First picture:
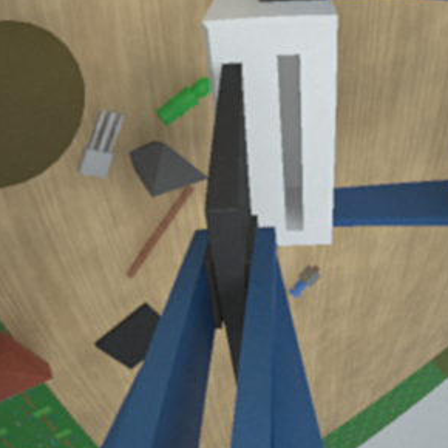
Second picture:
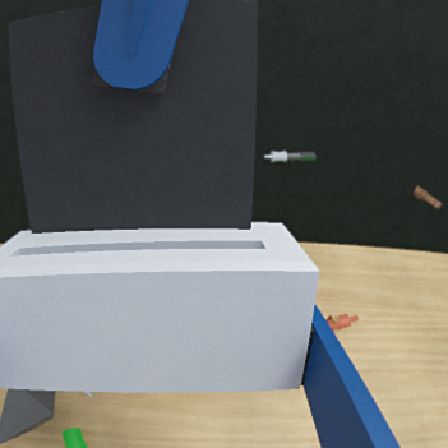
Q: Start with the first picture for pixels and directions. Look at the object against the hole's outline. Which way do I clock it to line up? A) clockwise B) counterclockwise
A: B

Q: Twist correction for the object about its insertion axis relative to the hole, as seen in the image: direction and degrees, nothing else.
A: counterclockwise 2°

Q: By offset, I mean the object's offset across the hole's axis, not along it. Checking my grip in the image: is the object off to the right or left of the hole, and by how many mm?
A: Left, 17 mm

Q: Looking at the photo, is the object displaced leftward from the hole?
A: Yes

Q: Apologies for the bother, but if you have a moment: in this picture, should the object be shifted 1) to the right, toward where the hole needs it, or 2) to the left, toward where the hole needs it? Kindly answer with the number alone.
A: 1

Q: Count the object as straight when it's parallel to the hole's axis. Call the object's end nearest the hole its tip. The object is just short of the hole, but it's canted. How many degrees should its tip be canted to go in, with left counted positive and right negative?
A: -3°

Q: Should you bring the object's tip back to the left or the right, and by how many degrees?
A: The right, 3°

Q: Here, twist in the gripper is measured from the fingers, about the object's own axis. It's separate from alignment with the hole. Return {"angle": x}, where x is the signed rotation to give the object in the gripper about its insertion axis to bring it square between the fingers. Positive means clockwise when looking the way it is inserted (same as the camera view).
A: {"angle": -2}

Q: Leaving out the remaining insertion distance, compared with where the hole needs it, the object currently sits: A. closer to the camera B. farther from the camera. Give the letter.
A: B
